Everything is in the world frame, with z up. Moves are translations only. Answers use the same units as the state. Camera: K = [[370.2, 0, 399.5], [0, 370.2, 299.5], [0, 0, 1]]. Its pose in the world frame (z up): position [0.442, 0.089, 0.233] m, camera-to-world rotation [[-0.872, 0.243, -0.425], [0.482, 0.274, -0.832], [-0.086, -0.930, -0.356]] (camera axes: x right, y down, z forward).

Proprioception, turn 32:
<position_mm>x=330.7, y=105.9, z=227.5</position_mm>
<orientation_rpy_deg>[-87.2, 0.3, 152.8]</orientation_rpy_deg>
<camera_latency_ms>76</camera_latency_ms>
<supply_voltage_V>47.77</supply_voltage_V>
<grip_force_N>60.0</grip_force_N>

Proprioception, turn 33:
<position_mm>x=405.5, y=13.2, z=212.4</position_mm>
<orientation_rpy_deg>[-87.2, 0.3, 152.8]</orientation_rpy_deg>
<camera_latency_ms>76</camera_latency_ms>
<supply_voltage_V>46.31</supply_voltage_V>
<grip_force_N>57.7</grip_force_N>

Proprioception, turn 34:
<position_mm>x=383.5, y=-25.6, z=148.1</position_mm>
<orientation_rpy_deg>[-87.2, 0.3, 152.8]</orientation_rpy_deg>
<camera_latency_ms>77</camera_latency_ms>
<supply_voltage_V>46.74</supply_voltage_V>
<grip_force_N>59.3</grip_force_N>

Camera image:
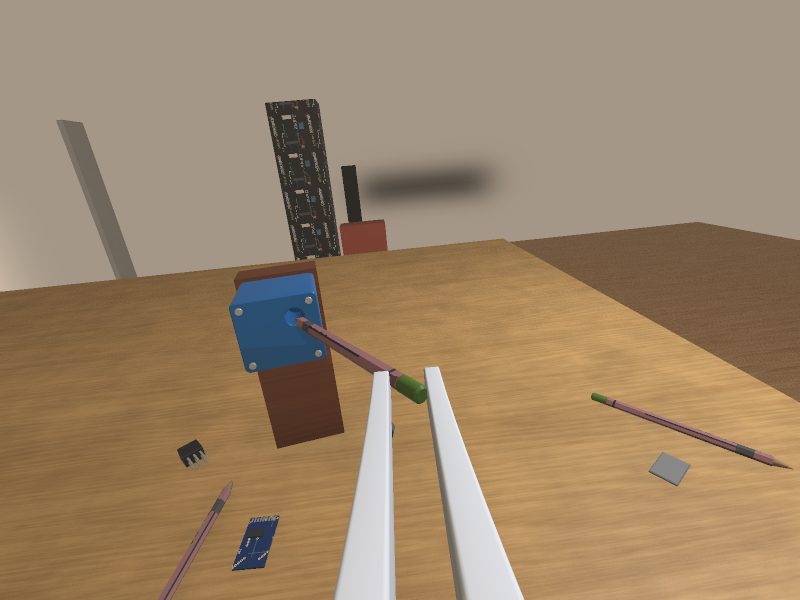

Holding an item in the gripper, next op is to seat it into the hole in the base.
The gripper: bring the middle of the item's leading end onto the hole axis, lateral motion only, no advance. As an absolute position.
x=383.4, y=-25.6, z=149.6
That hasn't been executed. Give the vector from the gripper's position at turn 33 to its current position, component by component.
x=-22.0, y=-38.8, z=-64.3
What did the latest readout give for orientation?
[-87.2, 0.3, 152.8]
